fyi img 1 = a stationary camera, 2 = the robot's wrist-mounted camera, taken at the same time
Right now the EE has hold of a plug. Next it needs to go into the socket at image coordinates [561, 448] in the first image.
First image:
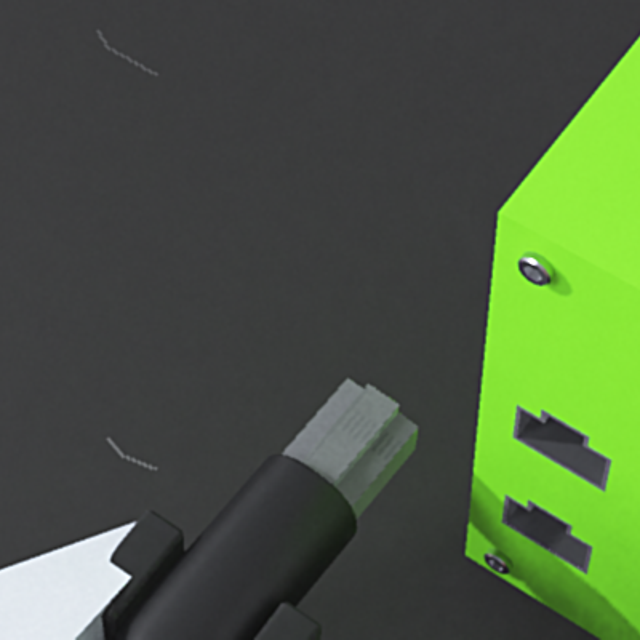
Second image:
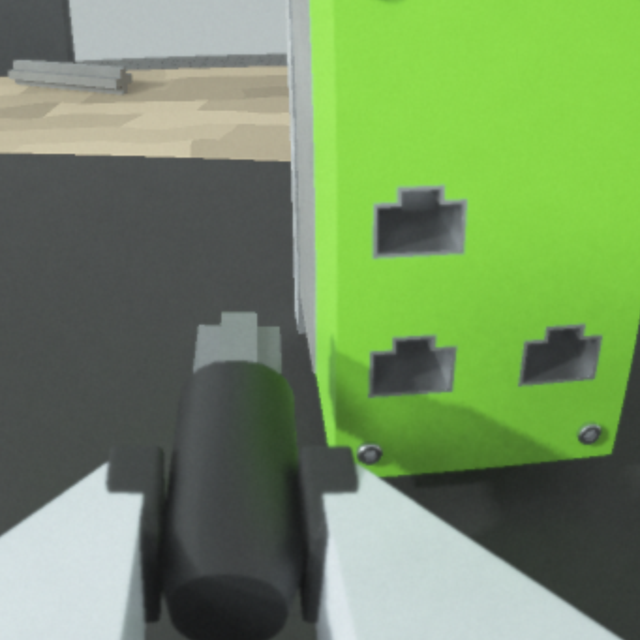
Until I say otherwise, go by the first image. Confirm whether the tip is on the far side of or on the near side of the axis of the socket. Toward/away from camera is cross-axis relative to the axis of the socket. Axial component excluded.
Far side
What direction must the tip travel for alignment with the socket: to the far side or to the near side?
Near side
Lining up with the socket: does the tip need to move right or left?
Right
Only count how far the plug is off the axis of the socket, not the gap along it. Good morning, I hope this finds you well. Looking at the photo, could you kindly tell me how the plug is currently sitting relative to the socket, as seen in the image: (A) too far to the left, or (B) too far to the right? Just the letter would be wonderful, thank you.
A
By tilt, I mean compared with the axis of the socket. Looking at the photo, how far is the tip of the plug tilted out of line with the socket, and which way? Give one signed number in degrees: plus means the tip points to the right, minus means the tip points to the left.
2°
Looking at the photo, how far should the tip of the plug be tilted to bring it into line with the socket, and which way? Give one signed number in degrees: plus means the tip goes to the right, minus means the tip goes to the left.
-2°
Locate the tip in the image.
(382, 412)
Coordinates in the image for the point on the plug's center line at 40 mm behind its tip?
(191, 637)
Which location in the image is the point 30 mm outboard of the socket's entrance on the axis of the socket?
(423, 637)
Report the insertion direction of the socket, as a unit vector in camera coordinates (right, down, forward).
[0.58, -0.68, 0.45]
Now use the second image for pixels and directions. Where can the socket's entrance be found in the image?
(419, 229)
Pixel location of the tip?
(238, 344)
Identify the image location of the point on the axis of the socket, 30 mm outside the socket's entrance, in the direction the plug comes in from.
(475, 339)
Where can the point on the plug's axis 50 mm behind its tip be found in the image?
(228, 607)
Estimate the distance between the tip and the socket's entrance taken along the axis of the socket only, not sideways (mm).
0.4 mm
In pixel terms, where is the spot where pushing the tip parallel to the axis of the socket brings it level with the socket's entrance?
(238, 343)
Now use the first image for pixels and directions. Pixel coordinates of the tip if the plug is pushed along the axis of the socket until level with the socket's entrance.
(384, 410)
